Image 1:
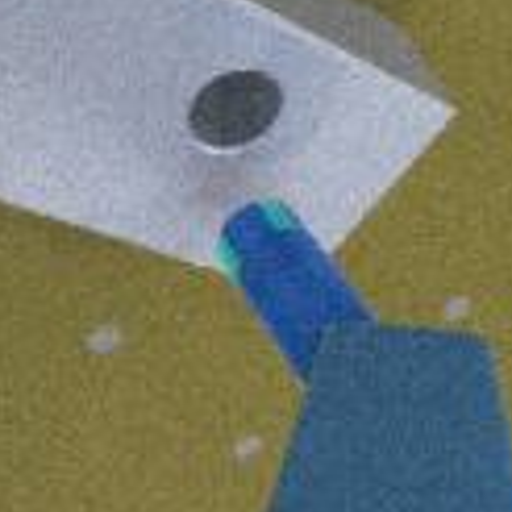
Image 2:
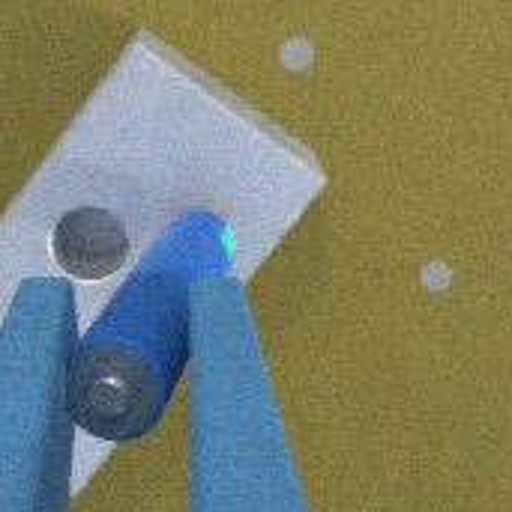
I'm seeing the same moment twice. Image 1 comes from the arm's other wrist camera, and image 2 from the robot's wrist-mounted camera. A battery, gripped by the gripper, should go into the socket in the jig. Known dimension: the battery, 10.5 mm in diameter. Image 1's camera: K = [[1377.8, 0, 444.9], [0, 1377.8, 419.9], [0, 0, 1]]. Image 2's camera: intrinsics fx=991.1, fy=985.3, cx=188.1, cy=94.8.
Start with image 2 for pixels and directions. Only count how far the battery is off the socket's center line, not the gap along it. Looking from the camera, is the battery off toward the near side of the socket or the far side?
Near side
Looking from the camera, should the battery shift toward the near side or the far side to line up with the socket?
Far side
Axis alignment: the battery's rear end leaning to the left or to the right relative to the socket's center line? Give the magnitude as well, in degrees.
left, 11°
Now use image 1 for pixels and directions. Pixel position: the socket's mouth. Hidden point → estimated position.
[236, 112]
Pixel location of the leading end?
[258, 237]
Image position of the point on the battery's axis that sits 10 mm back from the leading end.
[291, 282]
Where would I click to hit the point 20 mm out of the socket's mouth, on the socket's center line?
[303, 234]
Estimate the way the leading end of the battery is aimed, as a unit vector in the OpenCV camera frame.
[-0.46, -0.61, 0.65]
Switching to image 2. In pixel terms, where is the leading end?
[199, 245]
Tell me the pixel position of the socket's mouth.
[89, 244]
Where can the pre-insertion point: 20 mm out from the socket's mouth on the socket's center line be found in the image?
[73, 299]
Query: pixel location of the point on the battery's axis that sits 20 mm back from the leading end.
[167, 298]
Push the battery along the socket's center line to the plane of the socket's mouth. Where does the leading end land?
[198, 234]
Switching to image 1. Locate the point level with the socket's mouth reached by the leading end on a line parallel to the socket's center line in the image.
[245, 211]
